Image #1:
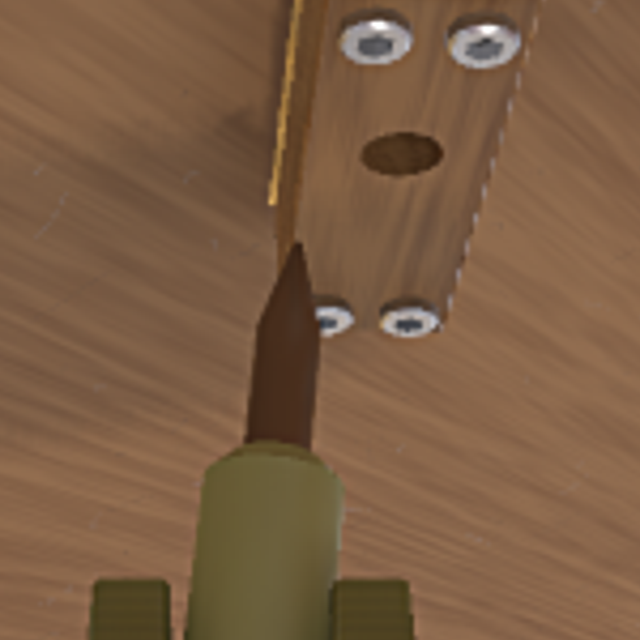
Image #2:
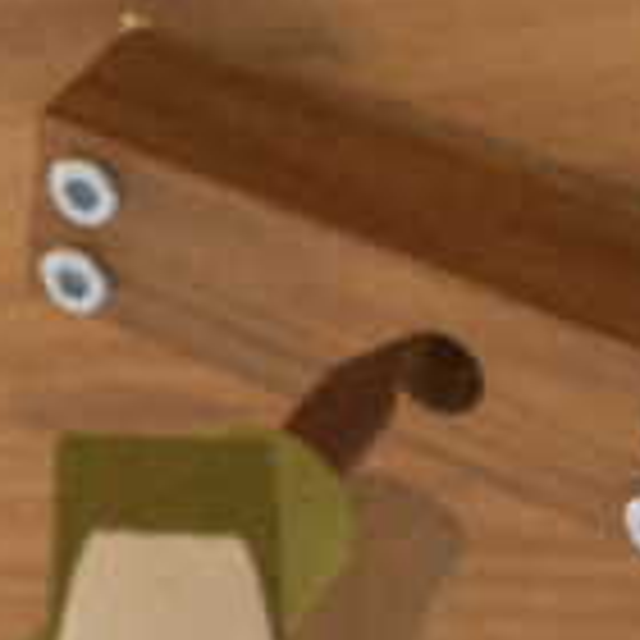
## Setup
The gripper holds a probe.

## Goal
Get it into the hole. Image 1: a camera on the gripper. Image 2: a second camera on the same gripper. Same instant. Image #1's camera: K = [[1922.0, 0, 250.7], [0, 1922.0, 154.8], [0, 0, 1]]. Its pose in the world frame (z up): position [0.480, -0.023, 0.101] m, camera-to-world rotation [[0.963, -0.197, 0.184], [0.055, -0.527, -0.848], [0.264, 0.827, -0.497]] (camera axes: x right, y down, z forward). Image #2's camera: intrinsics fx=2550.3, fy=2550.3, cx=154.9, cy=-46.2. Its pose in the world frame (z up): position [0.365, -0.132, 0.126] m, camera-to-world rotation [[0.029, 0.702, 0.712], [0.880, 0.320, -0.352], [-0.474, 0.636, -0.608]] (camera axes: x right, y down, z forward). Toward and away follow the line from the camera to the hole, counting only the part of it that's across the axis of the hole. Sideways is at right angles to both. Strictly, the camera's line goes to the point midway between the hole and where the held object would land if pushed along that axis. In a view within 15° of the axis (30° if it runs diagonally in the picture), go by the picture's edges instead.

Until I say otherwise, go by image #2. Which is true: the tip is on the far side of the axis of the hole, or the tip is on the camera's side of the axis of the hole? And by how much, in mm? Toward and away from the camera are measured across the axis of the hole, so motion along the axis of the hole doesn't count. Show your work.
Image #2: tip at [404, 342], hole at [437, 373]
Image #1: tip at [297, 243], hole at [401, 154]
Let g be the gap along the axis, d the offset away from image #2's camera, and s the offset to the right in image #2
s ≈ -3.3 mm
In image #2 it looks -0.4 mm out along the axis: 0.67 g + 0.74 d + 0.01 s = -0.4
In image #1 it looks -9.6 mm across the axis (right is positive): 0.9 d + 0.44 s = -9.6
Solving: g = 9.5 mm, d = -9.1 mm
Answer: 9.1 mm to the camera's side

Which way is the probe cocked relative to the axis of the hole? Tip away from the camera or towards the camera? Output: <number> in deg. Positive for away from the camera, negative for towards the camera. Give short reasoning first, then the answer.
Tip at [404, 342]
10 mm back along its center line: [348, 410]
If it were straight, that would be at [347, 422]
The difference has a component of 9.6 px towards the camera
At about 10.61 px/mm, that's 9.6 / 10.61 = 0.9 mm
Its back end leans asin(0.9 / 10) = 5° that way, so its tip points away from the camera
Answer: +5

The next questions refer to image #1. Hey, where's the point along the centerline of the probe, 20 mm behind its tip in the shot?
[276, 453]

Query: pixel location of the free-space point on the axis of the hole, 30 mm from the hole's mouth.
[416, 462]

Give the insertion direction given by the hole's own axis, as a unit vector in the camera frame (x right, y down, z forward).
[0.00, -0.85, 0.53]

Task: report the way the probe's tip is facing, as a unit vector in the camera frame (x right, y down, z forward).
[0.10, -0.85, 0.52]

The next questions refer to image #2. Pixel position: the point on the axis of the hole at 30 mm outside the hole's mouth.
[267, 622]

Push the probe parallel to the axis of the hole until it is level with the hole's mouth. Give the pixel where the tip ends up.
[453, 273]

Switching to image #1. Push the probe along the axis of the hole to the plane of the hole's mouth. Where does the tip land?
[296, 153]
